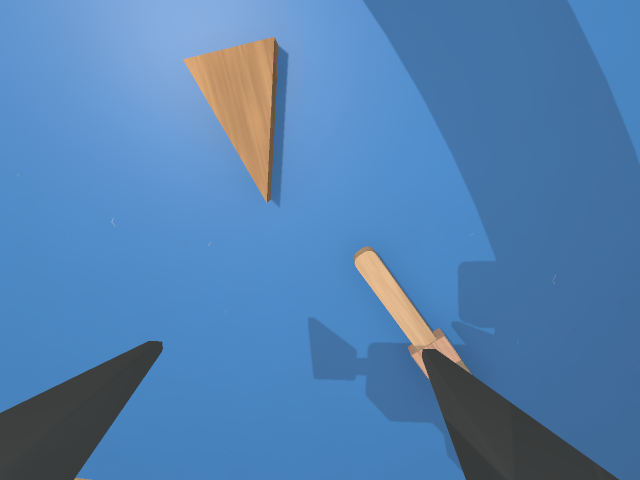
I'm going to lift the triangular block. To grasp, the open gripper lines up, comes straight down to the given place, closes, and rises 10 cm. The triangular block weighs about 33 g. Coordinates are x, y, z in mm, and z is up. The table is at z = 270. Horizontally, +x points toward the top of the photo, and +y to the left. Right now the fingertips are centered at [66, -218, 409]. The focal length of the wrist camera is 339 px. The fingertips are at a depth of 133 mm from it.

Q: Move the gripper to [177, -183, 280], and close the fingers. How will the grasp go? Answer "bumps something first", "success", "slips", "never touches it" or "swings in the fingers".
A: success

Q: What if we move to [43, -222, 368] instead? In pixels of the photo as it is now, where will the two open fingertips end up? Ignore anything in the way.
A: [212, 341] and [406, 347]

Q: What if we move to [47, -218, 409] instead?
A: [168, 386] and [418, 394]

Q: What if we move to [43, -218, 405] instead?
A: [173, 387] and [415, 395]

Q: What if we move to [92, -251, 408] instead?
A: [243, 285] and [519, 292]

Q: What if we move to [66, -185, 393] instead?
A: [106, 324] and [337, 331]

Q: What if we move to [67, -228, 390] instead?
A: [204, 320] and [433, 326]

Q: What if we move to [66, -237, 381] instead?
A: [230, 313] and [447, 318]

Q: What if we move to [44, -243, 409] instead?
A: [229, 393] and [481, 402]
